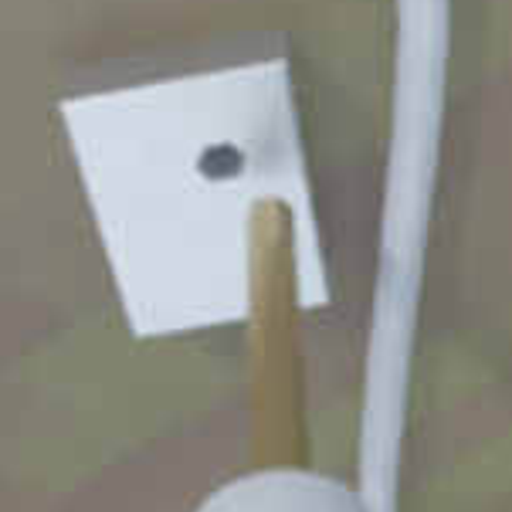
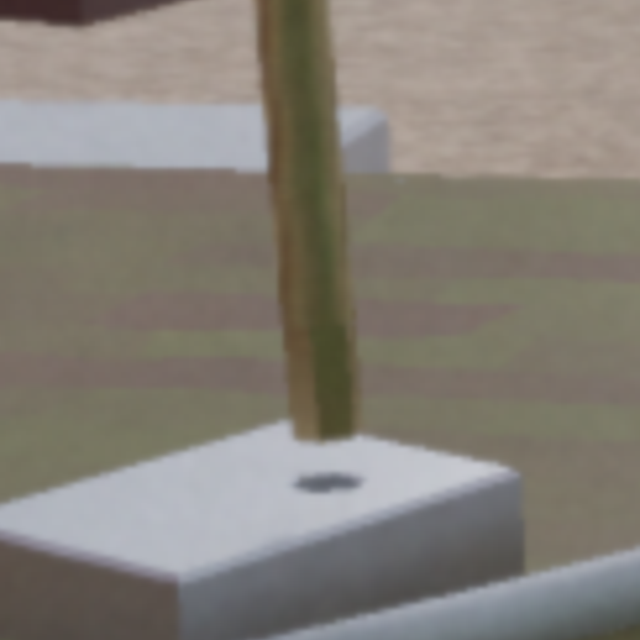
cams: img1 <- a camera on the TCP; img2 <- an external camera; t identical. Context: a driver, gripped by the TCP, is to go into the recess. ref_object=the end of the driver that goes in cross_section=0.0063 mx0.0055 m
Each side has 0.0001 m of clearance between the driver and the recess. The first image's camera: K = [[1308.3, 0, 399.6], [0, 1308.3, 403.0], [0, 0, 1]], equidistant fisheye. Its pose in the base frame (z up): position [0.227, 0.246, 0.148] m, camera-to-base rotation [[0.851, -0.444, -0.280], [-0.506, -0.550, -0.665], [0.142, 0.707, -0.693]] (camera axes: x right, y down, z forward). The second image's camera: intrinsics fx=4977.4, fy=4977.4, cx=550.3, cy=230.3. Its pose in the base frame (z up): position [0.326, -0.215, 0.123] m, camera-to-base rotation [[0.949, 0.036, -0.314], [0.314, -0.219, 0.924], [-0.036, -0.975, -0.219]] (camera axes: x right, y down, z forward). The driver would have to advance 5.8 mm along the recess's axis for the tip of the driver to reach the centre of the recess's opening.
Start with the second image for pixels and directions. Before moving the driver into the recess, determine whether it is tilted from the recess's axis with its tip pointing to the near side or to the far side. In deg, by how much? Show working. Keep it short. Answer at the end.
If it were straight, the driver would be seen about 75° from end-on
It's seen about 77° from end-on
Its tail end leans 77 - 75 = 2° to the far side, so its tip points to the near side
Answer: 2° to the near side
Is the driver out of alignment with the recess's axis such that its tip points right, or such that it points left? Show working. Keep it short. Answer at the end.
Tip at (328, 437)
30 mm back along its center line: (298, 84)
If it were straight, that would be at (311, 85)
The difference has a component of 13.2 px left
At about 12.15 px/mm, that's 13.2 / 12.15 = 1.1 mm
Its tail end leans asin(1.1 / 30) = 2° that way, so its tip points right
Answer: right
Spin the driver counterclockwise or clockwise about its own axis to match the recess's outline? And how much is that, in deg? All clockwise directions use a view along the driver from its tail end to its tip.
2° clockwise
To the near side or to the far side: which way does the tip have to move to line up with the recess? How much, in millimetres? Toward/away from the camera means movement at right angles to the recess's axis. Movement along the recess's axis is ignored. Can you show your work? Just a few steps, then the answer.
The second image: tip at (328, 437), recess at (327, 482)
The first image: tip at (270, 211), recess at (221, 163)
Let g be the gap along the axis, d the offset away from the second image's camera, and s the offset to the right in the second image
s ≈ 0.3 mm
In the second image it looks 3.7 mm out along the axis: 0.96 g + 0.27 d = 3.7
In the first image it looks 5.7 mm across the axis (right is positive): -0.81 d + 0.59 s = 5.7
Solving: g = 5.8 mm, d = -6.8 mm
Answer: 6.8 mm to the far side
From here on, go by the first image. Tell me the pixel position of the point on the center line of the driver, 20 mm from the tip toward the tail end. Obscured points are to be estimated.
(274, 317)
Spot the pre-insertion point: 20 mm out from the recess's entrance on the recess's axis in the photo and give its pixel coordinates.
(227, 261)
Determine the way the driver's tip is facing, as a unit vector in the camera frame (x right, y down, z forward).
[-0.10, -0.72, 0.69]
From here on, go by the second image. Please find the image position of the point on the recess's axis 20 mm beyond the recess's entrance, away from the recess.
(316, 253)
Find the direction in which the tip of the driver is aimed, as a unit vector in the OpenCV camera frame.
[0.07, 0.98, 0.19]
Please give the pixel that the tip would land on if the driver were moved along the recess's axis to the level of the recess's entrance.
(331, 503)
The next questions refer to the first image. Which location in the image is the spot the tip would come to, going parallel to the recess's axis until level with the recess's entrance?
(267, 184)
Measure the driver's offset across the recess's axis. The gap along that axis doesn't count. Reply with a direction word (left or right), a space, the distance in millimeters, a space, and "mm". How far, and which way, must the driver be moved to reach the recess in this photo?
left 5.6 mm
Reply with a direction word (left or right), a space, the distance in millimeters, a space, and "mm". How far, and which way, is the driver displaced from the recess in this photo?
right 5.6 mm
